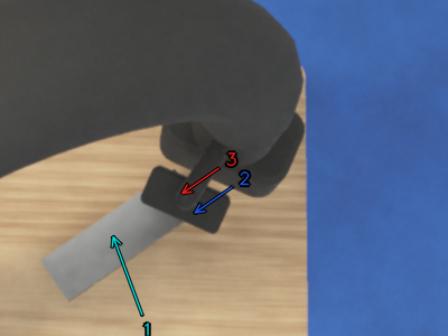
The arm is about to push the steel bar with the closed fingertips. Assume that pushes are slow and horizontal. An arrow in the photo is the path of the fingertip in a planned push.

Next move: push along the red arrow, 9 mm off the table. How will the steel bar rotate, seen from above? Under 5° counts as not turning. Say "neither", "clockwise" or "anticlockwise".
neither
